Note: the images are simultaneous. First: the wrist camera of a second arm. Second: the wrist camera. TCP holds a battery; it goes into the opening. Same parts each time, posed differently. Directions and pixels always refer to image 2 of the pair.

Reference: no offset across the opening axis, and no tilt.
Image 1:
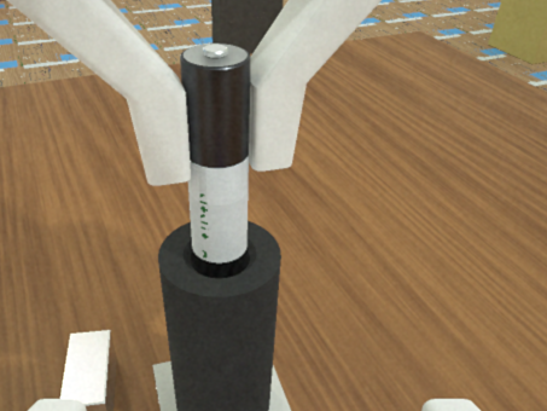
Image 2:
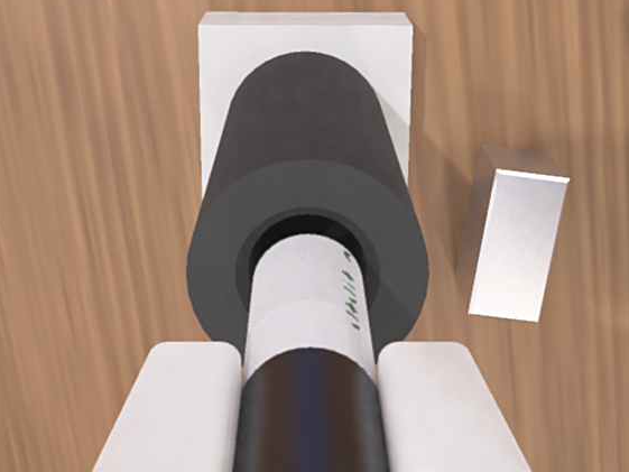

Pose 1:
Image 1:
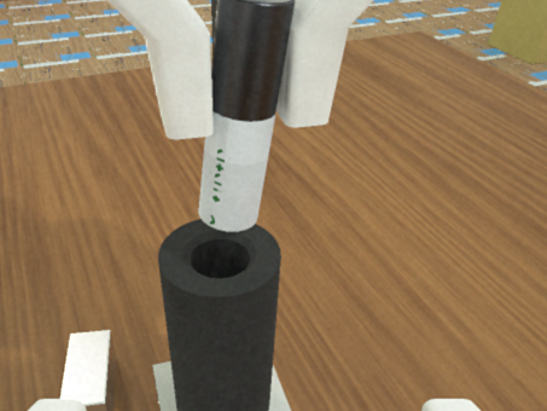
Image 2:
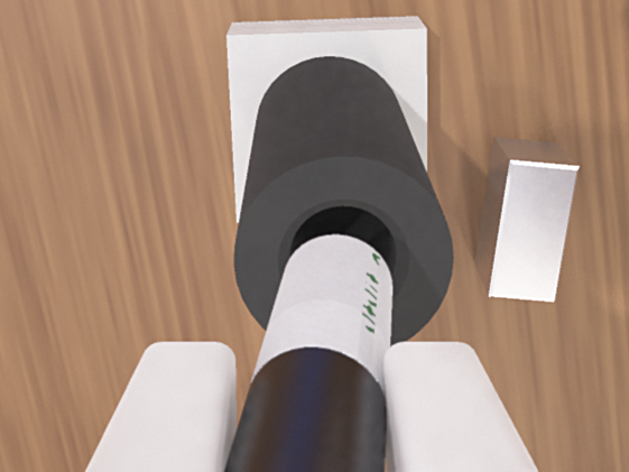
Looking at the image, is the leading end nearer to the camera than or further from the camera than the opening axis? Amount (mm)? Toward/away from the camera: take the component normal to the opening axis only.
Nearer, 4 mm

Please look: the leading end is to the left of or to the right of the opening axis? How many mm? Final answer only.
Left, 1 mm

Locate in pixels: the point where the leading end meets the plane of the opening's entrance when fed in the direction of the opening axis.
(333, 237)

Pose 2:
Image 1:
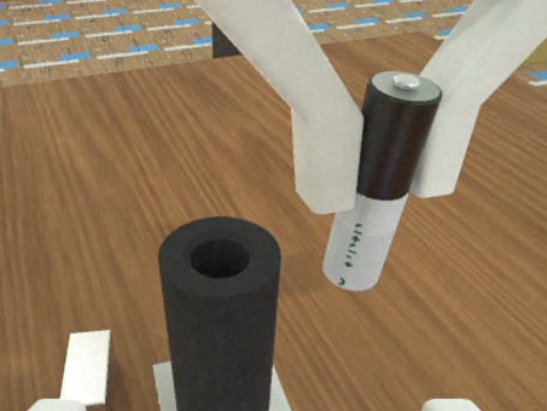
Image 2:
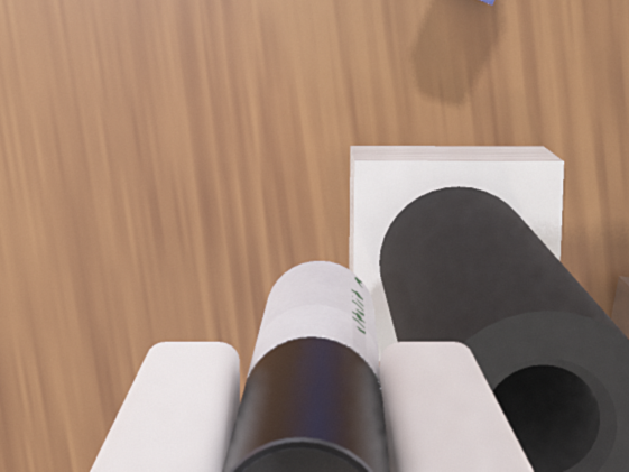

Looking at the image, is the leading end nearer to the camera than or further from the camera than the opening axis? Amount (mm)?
Nearer, 25 mm

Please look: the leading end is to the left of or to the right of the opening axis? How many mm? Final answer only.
Left, 24 mm

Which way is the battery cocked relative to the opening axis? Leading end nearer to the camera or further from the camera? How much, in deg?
Further, 3.7 deg

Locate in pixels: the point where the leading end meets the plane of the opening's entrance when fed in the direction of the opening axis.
(320, 311)

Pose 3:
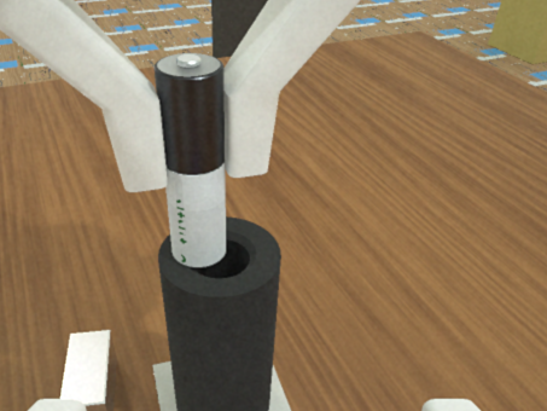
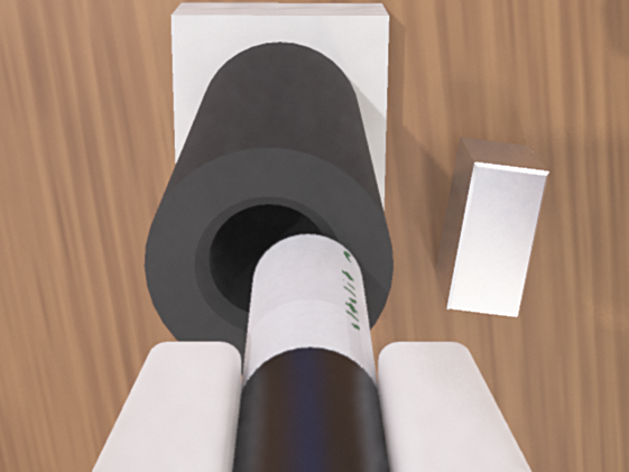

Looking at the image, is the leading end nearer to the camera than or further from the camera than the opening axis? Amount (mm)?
Further, 2 mm

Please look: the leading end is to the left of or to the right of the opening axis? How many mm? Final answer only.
Right, 5 mm

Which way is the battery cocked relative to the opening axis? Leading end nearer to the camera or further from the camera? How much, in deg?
0.0 deg

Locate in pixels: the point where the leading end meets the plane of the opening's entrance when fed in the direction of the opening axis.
(307, 283)
